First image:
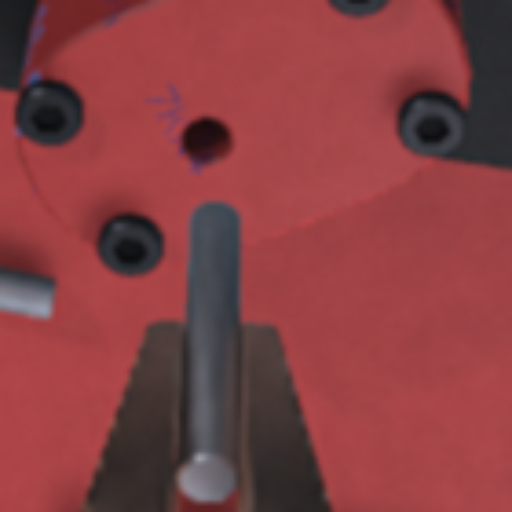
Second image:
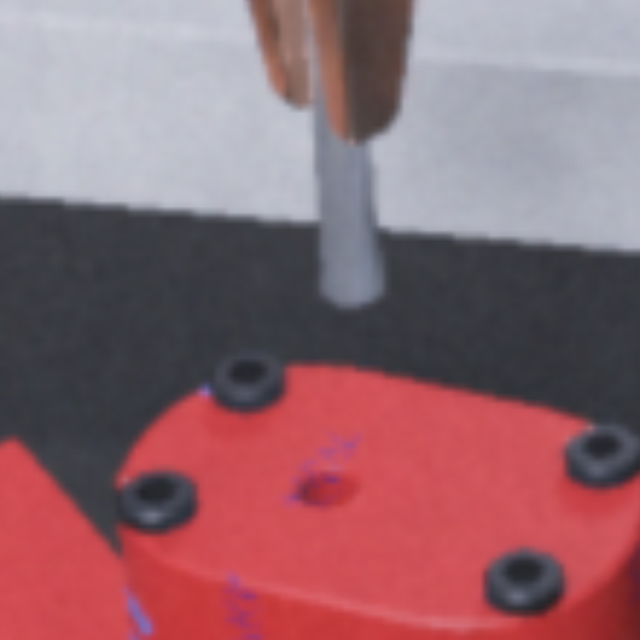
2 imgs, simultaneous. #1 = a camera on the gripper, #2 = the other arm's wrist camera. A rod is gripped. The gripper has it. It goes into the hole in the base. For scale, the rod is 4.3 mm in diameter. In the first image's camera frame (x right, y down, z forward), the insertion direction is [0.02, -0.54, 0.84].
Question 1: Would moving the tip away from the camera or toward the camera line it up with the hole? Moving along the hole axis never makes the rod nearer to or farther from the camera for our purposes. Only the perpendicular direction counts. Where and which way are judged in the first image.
Away
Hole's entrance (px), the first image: (205, 141)
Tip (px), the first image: (215, 220)
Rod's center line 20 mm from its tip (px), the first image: (211, 369)
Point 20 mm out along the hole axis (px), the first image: (201, 269)
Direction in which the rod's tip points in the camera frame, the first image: [0.02, -0.54, 0.84]
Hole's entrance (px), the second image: (327, 486)
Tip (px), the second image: (353, 291)
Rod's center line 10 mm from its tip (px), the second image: (345, 178)
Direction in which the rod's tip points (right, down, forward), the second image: [0.01, 0.89, 0.45]
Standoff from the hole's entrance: 17 mm
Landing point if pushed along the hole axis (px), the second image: (365, 476)
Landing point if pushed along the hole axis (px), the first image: (218, 114)
